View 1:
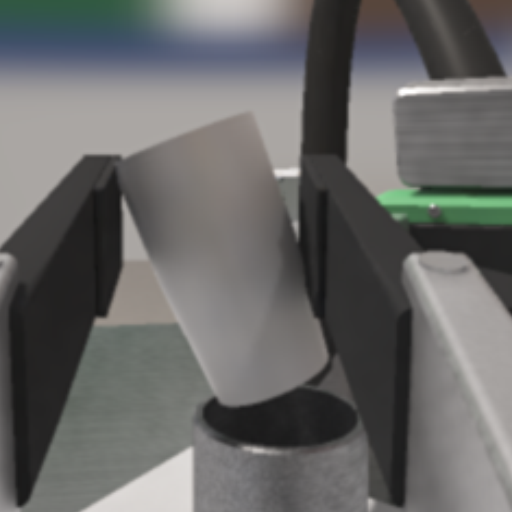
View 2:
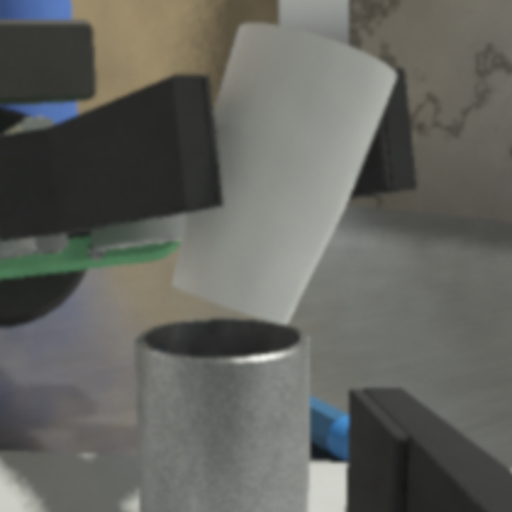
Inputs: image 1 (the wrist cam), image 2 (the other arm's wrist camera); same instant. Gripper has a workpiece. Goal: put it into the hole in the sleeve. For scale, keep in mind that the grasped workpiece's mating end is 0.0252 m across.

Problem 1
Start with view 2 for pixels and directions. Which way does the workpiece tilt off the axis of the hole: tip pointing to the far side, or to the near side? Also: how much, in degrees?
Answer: near side, 8 degrees
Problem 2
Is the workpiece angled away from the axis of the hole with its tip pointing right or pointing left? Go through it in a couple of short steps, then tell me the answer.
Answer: Tip at (229, 304)
30 mm back along its center line: (289, 131)
If it were straight, that would be at (227, 121)
The difference has a component of 62.9 px right
At about 6.22 px/mm, that's 62.9 / 6.22 = 10.1 mm
Its back end leans asin(10.1 / 30) = 20° that way, so its tip points left
Final answer: left
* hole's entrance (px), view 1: (279, 412)
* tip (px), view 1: (273, 376)
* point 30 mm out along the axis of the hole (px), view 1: (278, 233)
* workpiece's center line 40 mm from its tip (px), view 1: (189, 156)
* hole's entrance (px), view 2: (221, 337)
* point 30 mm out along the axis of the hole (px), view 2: (219, 157)
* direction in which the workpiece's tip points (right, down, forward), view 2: [-0.32, 0.94, 0.08]
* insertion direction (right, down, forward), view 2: [0.03, 0.98, 0.20]
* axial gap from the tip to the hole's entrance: 5.7 mm
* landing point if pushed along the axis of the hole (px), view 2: (229, 337)
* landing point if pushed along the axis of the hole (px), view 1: (273, 410)
